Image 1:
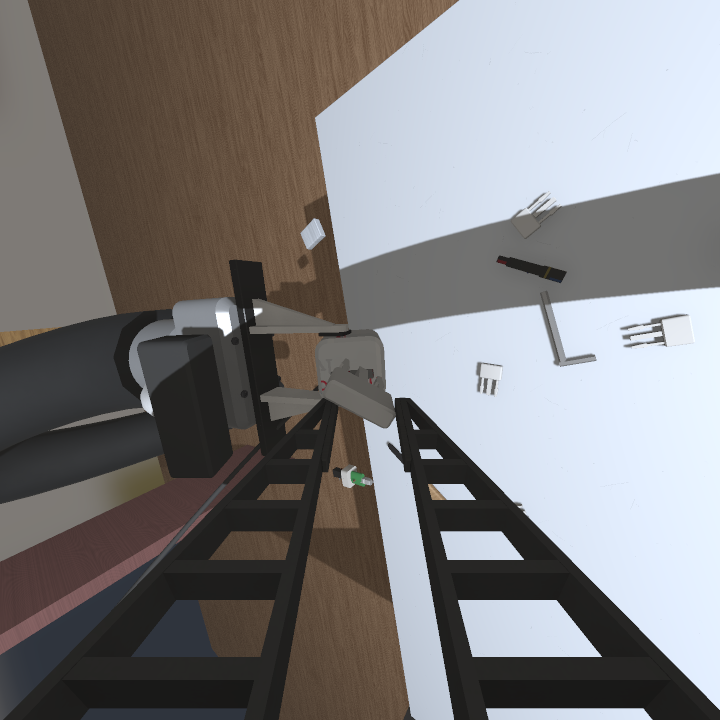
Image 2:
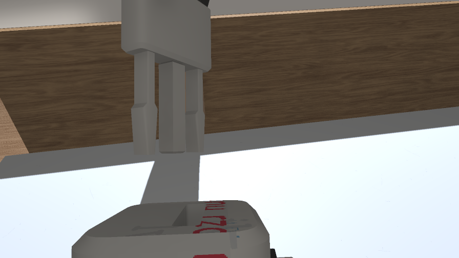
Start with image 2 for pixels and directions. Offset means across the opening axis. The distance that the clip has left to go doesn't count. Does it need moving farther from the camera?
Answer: No.

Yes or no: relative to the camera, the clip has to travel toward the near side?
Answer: Yes

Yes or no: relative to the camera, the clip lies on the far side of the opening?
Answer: Yes

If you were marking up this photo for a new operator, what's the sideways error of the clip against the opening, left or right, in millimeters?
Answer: Left, 4.3 mm

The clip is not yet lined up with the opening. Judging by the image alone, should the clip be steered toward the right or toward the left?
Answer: Toward the right

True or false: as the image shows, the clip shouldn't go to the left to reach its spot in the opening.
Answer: True

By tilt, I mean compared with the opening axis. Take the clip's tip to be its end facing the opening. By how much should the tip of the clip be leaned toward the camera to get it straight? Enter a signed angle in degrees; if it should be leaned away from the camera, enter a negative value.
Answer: 2°
